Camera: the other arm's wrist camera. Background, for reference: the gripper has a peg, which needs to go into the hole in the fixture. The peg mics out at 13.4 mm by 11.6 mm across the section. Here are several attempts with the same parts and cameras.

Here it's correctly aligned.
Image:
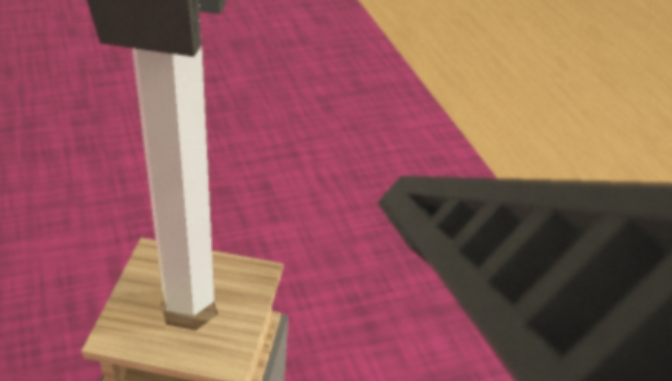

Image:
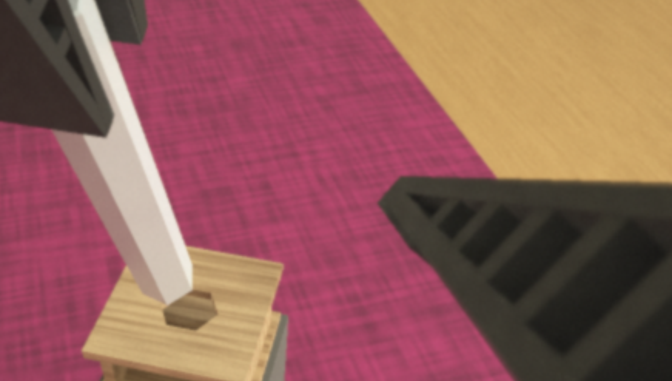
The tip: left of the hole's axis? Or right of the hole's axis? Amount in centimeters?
Left, 0.4 cm
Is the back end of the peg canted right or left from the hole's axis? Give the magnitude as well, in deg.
Left, 8°
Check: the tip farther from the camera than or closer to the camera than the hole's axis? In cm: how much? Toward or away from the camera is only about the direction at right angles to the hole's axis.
Closer, 0.4 cm
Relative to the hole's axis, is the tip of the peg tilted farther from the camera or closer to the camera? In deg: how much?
Farther, 18°
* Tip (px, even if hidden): [167, 279]
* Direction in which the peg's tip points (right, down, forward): [0.06, 0.39, 0.92]

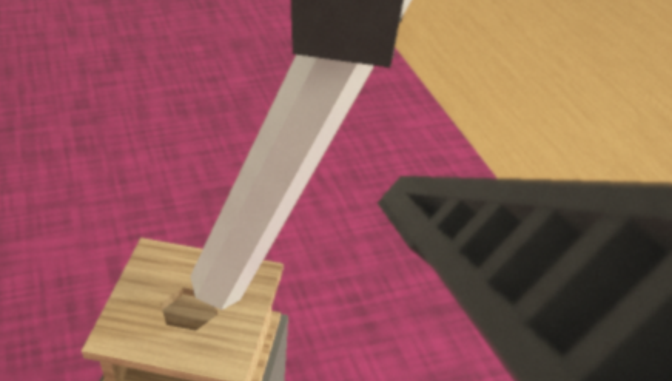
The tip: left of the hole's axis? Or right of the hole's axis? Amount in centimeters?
Right, 0.7 cm
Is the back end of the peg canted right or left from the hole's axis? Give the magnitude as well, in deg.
Right, 21°
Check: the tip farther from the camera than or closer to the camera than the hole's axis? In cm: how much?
Closer, 0.2 cm
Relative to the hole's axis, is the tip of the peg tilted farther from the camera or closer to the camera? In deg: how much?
Farther, 3°
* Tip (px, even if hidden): [214, 289]
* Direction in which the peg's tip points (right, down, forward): [-0.39, 0.62, 0.69]

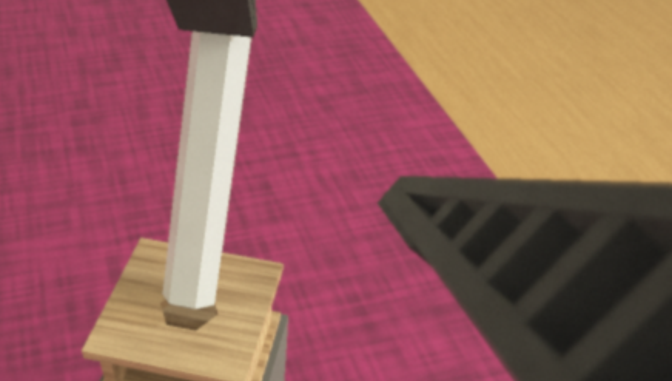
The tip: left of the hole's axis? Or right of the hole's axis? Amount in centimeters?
0.0 cm
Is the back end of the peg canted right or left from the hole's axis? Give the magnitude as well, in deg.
Right, 11°
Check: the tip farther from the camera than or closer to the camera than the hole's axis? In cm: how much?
0.0 cm
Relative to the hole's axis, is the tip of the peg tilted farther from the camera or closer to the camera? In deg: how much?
Closer, 29°
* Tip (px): [188, 300]
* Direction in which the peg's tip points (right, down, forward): [-0.15, 0.94, 0.30]
